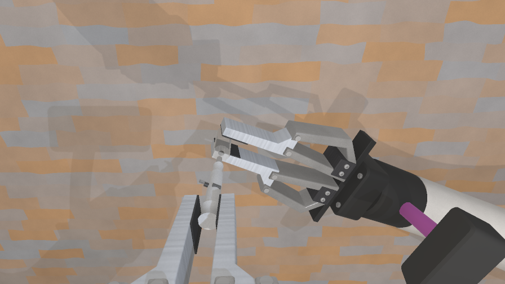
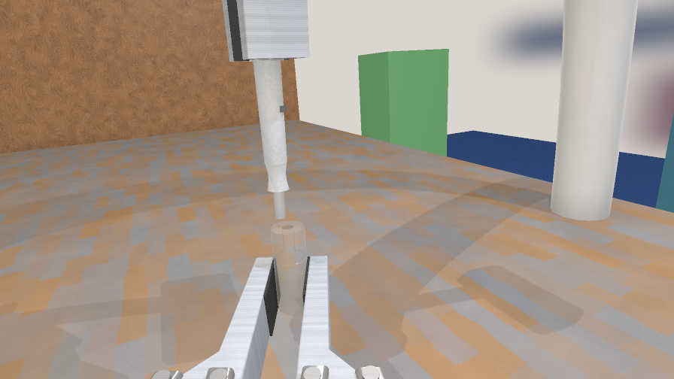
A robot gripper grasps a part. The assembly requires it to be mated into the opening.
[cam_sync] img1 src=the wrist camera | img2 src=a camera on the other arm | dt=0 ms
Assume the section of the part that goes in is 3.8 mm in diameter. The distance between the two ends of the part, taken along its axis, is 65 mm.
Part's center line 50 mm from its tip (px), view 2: (268, 76)
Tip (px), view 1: (219, 158)
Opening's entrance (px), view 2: (287, 227)
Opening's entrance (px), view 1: (221, 153)
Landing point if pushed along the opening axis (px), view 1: (219, 155)
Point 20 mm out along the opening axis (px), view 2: (283, 175)
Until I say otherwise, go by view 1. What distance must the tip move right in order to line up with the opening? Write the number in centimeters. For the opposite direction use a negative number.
+0.1
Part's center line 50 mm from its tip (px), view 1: (211, 203)
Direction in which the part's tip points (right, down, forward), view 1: [-0.02, -0.44, 0.90]
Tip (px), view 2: (280, 217)
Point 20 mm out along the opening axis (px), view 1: (219, 167)
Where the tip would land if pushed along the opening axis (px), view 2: (281, 227)
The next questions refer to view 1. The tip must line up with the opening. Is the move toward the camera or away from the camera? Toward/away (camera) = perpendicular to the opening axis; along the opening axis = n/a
Toward
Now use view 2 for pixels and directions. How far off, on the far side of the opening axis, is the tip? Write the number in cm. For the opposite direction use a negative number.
0.0
